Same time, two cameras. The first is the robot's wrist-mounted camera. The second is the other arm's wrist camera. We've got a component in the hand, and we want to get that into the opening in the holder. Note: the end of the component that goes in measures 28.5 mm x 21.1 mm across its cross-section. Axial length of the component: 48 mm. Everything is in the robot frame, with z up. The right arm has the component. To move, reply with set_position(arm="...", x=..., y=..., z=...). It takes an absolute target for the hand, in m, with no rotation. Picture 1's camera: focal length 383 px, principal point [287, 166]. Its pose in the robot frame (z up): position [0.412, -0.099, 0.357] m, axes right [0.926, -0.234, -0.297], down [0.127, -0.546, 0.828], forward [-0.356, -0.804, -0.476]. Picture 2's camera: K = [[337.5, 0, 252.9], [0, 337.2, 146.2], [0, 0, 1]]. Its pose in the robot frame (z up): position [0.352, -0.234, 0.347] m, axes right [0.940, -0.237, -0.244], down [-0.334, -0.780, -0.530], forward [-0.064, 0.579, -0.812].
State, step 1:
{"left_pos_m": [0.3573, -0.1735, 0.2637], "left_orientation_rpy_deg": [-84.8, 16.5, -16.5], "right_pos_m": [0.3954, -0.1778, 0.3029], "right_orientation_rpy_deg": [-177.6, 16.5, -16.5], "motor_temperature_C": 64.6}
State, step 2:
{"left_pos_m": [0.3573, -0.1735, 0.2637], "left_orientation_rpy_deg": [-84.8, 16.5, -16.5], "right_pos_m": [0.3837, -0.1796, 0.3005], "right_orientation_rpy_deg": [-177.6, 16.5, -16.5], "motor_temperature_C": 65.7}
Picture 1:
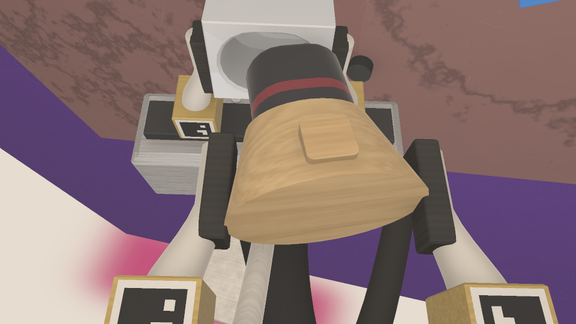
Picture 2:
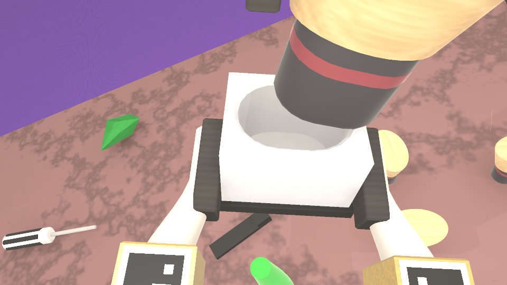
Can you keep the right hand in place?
set_position(arm="right", x=0.3837, y=-0.1796, z=0.3005)

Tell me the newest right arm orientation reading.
[-177.6, 16.5, -16.5]

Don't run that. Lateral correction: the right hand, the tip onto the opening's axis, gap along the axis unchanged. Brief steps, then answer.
Now at [0.3837, -0.1796, 0.3005]
Move by [-0.0073, 0.0000, 0.0023]
x: 0.3837 - 0.0073 = 0.3764
y: -0.1796 + 0.0000 = -0.1796
z: 0.3005 + 0.0023 = 0.3028
Answer: set_position(arm="right", x=0.3764, y=-0.1796, z=0.3028)
